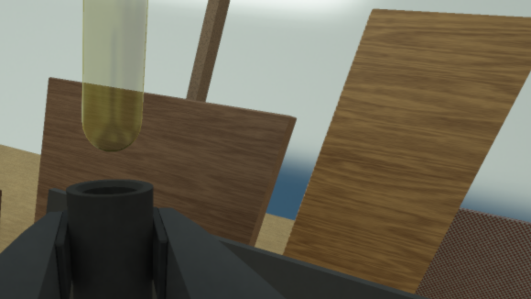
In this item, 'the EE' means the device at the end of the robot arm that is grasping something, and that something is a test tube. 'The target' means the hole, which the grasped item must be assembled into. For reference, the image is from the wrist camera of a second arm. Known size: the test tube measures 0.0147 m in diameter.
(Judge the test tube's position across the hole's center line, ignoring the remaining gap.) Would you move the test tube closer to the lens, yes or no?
No
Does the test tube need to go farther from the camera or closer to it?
Farther from the camera, by 3.2 mm.
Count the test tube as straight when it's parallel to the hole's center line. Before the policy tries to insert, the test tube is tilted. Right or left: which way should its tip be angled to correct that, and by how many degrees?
Right, 3 degrees
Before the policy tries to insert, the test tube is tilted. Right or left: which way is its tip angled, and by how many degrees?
Left, 3 degrees
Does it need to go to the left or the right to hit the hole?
left
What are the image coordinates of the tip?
x=111, y=151
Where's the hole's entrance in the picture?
x=109, y=187
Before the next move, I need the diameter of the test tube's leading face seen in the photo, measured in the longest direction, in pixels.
12 px
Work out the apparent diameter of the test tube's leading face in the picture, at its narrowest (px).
1 px
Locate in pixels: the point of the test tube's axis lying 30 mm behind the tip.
x=115, y=15
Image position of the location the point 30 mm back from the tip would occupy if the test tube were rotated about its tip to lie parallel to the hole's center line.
x=107, y=15
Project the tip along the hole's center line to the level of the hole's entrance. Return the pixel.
x=112, y=189
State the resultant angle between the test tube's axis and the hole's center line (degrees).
4°
